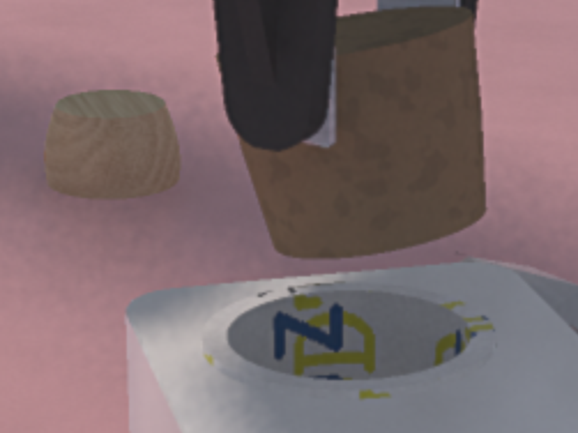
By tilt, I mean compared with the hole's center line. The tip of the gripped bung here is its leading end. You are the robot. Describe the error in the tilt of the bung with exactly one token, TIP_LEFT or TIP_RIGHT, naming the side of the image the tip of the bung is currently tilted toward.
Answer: TIP_RIGHT
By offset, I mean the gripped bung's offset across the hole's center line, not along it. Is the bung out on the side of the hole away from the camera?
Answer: Yes
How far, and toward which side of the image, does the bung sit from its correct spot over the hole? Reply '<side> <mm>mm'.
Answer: right 3.8mm
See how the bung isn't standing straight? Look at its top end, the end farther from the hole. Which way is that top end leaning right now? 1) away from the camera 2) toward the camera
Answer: 1
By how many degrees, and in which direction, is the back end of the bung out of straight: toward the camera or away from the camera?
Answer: 5°, away from the camera
